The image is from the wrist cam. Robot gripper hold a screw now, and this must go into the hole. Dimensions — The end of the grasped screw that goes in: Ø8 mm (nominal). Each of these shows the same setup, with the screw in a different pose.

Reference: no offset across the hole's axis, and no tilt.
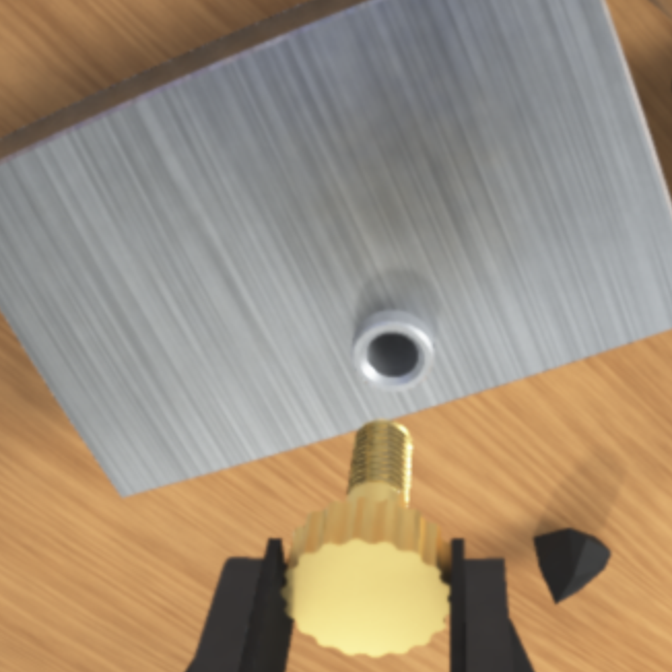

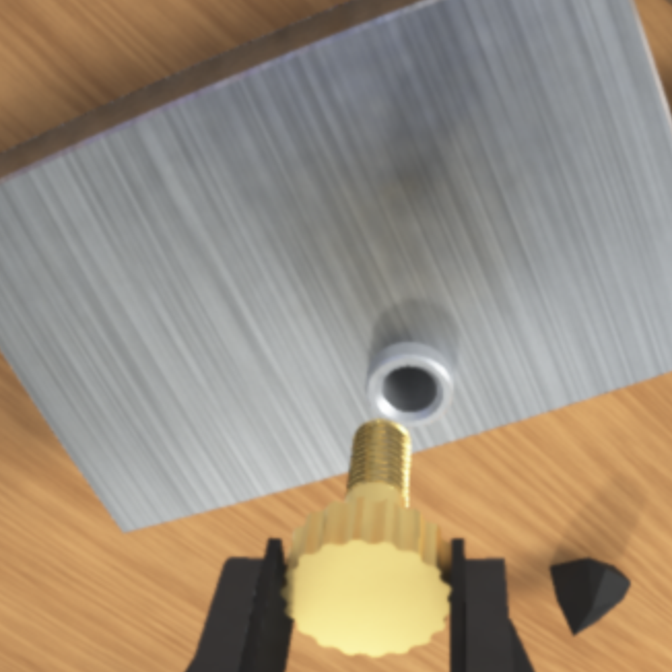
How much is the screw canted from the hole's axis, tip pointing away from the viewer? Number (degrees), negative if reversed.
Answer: -0.1
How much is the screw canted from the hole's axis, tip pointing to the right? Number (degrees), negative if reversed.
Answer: -0.4
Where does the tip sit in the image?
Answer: (381, 440)
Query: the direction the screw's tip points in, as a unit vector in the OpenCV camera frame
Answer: [0.00, -0.43, 0.90]

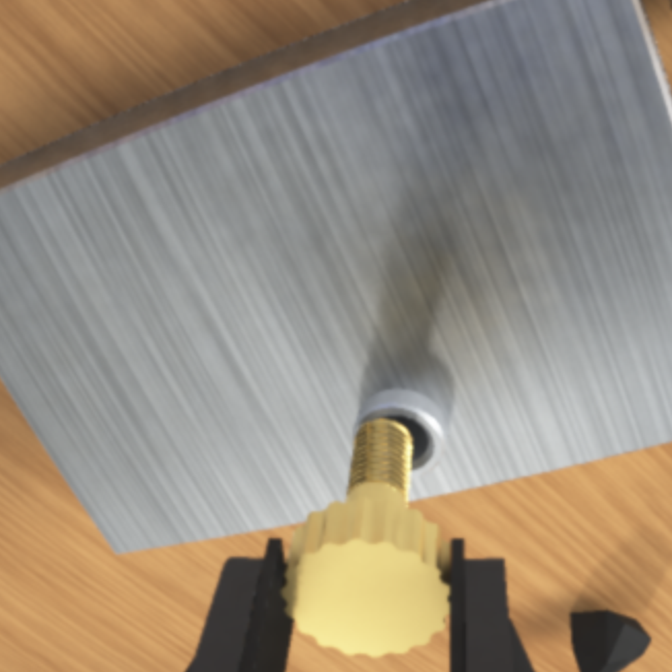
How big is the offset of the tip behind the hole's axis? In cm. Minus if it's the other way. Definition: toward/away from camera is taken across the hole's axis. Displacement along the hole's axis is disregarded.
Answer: -0.01
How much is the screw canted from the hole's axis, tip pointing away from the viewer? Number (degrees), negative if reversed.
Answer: 2.2
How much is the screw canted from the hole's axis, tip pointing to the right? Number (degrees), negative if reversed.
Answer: -6.5
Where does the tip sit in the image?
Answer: (383, 441)
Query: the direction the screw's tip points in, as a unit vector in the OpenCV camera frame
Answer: [0.00, -0.43, 0.90]

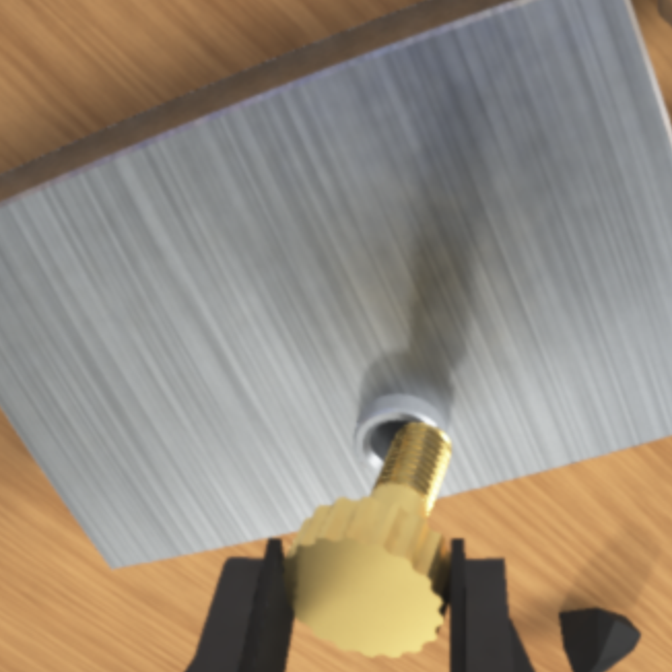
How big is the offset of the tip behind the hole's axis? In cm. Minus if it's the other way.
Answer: -0.26
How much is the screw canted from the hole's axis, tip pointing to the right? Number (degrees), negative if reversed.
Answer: 8.4
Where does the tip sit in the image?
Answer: (424, 444)
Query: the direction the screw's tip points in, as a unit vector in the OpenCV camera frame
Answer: [0.21, -0.42, 0.88]

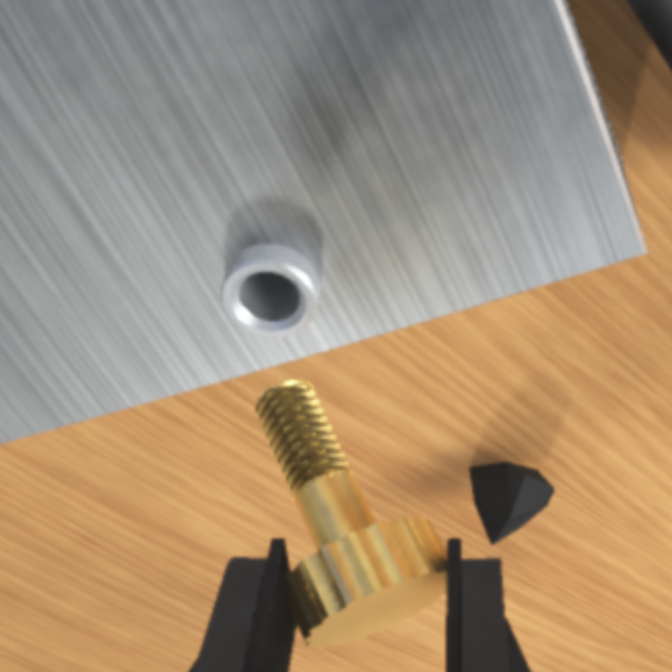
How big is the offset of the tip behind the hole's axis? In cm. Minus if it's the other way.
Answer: 0.59
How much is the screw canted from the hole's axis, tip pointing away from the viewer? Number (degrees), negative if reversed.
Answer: -13.3
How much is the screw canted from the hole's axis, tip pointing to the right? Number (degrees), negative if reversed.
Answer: -31.1
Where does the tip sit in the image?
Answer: (282, 395)
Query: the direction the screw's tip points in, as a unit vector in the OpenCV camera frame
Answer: [-0.44, -0.74, 0.51]

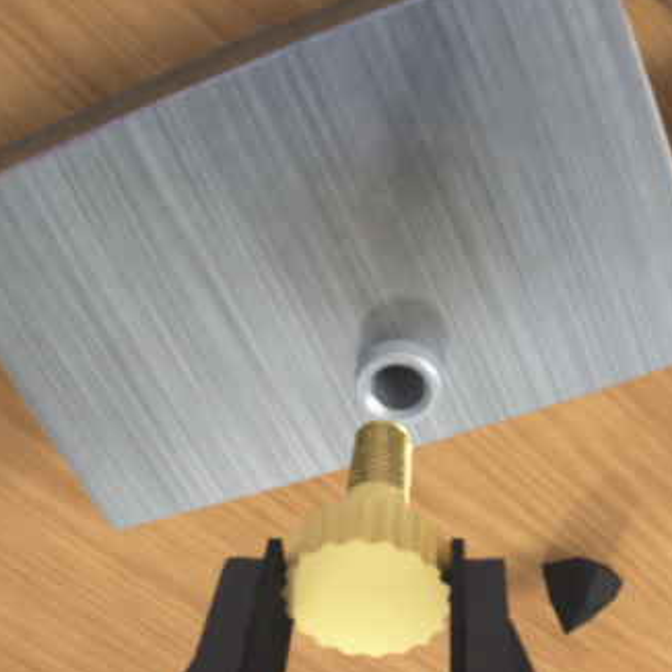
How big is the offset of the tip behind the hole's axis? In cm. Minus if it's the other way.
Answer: 0.05
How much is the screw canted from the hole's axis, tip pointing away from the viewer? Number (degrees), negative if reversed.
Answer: 0.0
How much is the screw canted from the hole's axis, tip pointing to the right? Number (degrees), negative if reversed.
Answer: 0.0
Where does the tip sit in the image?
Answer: (383, 441)
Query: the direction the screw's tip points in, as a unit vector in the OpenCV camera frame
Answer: [0.00, -0.43, 0.90]
